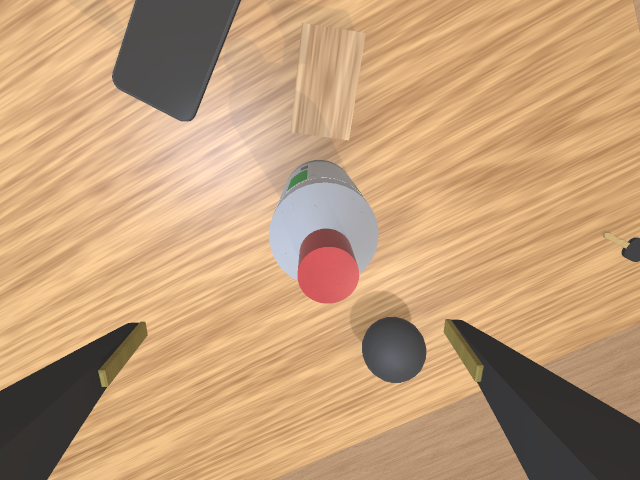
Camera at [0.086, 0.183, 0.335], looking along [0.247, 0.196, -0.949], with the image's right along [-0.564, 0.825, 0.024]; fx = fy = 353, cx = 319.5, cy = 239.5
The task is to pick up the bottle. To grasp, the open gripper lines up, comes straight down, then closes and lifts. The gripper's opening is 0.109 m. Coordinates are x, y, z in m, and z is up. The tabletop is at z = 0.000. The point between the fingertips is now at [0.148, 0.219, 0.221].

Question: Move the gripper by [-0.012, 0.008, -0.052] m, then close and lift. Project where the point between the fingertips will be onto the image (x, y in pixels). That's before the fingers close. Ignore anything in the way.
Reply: [326, 260]

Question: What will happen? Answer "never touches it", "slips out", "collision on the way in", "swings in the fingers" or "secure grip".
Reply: secure grip

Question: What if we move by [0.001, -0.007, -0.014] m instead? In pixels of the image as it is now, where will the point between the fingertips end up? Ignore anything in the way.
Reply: [281, 301]

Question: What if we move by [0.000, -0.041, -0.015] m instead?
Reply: [210, 254]

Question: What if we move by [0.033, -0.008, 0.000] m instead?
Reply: [233, 378]

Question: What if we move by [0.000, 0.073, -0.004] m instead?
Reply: [443, 405]

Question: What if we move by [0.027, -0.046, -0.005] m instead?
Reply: [155, 311]

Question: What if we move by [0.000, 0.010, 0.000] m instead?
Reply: [318, 338]

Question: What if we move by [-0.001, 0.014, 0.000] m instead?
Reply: [330, 341]
